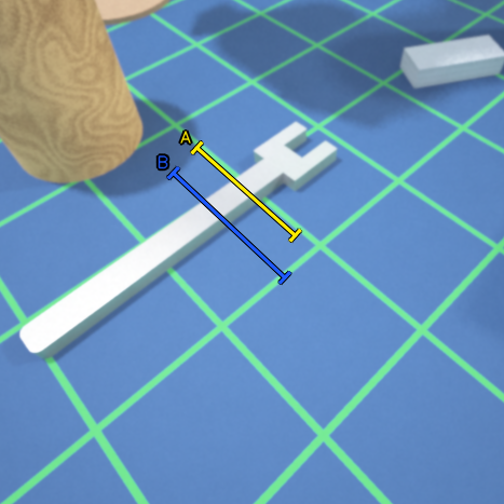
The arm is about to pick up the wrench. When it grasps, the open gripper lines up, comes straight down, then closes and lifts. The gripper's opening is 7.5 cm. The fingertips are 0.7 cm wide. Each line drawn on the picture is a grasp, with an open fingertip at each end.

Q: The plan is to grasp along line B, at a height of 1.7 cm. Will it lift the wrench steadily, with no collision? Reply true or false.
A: false
